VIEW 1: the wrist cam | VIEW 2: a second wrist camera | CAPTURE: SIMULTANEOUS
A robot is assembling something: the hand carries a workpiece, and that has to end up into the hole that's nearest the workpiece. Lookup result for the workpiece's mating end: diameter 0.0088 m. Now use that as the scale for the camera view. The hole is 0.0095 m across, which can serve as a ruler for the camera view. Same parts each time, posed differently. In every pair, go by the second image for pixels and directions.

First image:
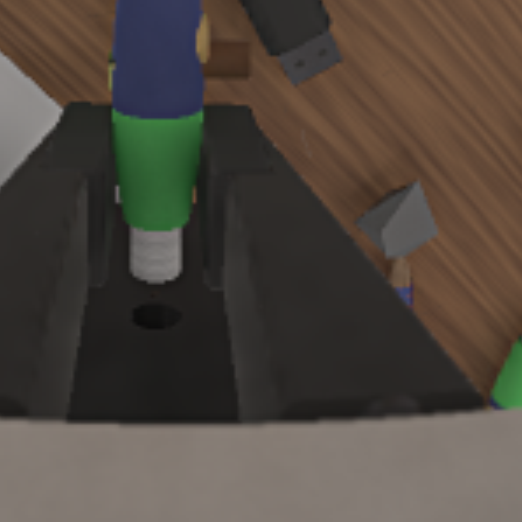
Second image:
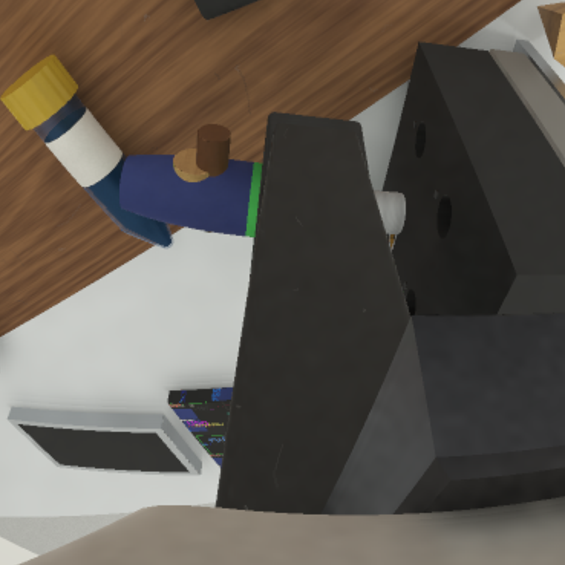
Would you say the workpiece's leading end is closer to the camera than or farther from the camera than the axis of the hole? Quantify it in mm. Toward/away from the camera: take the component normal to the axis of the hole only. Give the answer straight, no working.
0.0 mm
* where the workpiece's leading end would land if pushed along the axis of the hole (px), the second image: (444, 216)
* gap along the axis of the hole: 9.6 mm

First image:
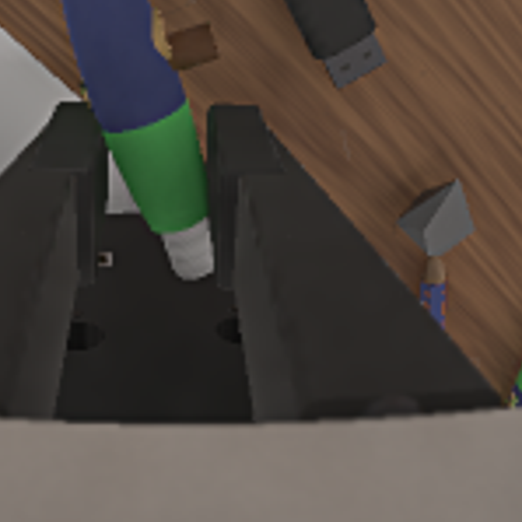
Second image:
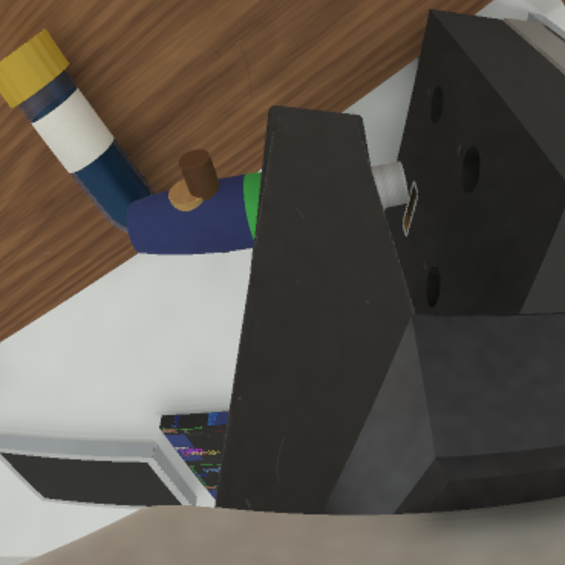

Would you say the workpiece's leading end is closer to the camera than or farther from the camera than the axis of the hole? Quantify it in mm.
farther, 9.3 mm
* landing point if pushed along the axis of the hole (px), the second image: (453, 185)
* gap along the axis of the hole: 10.5 mm

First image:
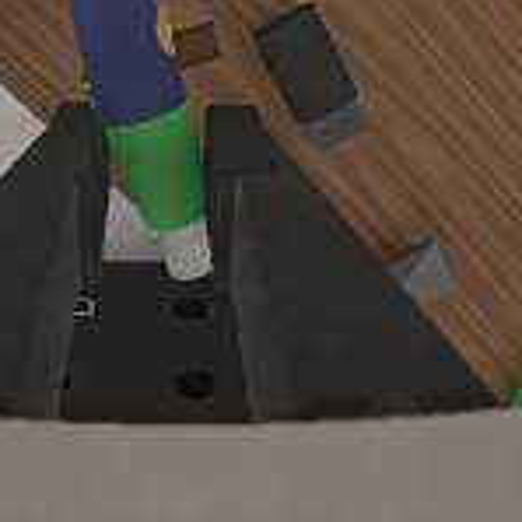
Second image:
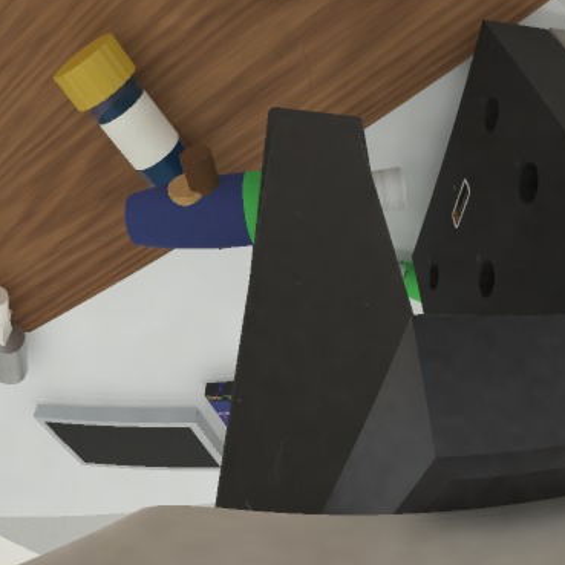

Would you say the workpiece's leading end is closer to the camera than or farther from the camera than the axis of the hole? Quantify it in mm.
closer, 1.1 mm
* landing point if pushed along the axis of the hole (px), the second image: (529, 195)
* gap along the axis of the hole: 28.4 mm

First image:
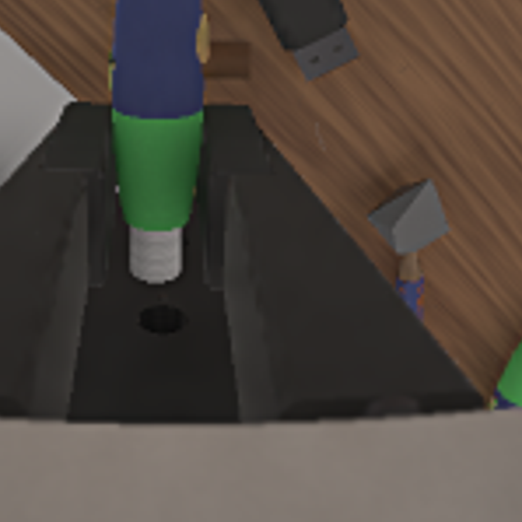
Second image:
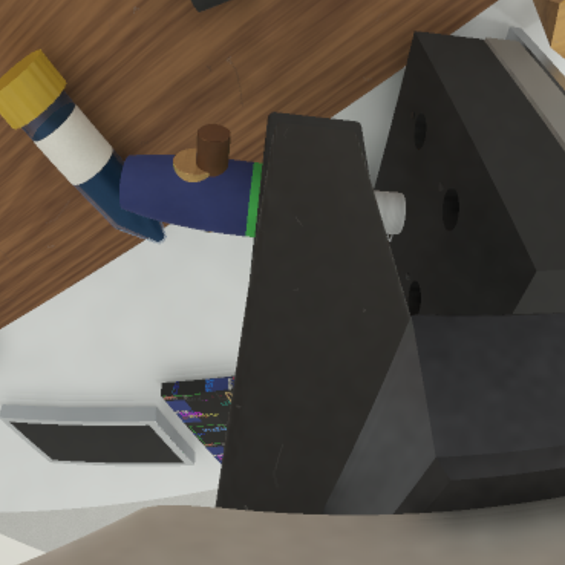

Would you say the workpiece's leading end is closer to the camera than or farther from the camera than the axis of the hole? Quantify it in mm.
farther, 0.7 mm
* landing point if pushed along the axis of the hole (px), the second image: (448, 215)
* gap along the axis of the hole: 10.9 mm
